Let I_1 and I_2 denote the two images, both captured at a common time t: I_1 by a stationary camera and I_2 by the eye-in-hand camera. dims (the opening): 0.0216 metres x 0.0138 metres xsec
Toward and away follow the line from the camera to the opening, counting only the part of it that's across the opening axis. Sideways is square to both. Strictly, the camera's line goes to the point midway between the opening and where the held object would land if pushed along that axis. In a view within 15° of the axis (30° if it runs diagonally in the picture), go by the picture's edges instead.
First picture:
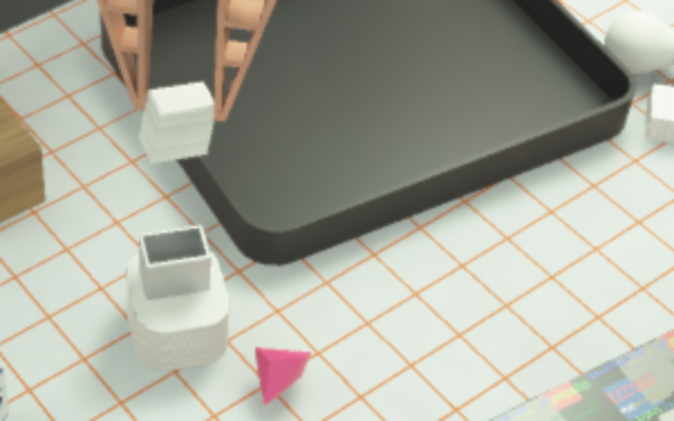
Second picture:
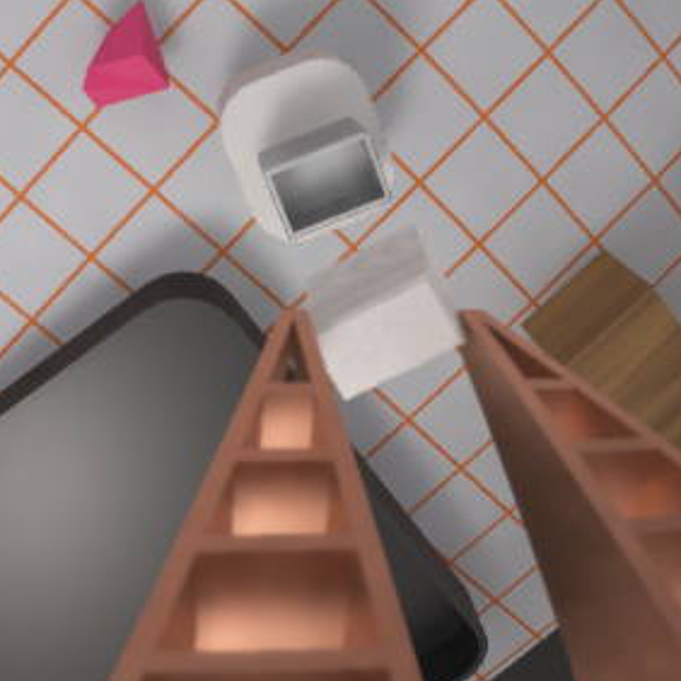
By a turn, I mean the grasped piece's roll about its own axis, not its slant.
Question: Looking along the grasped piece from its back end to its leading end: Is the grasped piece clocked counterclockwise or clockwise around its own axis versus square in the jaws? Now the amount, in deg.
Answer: counterclockwise, 32°
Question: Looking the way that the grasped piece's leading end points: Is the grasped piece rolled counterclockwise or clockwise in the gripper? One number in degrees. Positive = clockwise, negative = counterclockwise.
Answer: -32
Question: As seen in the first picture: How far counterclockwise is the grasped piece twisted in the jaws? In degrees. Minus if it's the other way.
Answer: 32
